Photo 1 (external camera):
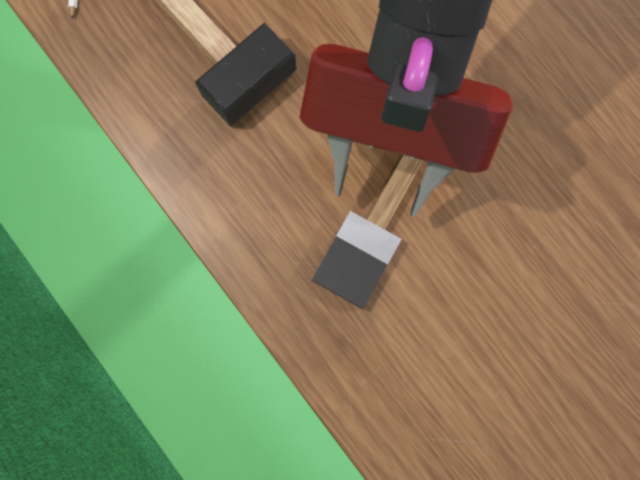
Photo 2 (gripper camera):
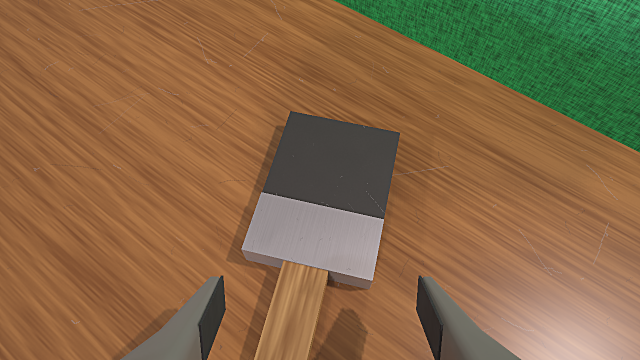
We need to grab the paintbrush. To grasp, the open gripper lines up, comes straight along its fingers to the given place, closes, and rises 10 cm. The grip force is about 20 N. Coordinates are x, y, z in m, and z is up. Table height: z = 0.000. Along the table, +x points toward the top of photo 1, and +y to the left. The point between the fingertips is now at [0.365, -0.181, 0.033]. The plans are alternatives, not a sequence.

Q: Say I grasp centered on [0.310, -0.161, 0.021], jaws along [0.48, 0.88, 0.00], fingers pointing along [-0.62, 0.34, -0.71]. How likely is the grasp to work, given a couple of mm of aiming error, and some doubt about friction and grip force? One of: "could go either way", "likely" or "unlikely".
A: unlikely

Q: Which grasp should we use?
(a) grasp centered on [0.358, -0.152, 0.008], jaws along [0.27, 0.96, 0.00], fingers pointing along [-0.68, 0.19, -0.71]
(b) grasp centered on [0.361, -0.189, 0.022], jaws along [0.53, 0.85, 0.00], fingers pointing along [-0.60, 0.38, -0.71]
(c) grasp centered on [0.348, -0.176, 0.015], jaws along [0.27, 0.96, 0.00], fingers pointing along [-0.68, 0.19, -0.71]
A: (c)

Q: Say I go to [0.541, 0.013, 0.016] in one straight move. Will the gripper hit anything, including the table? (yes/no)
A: yes
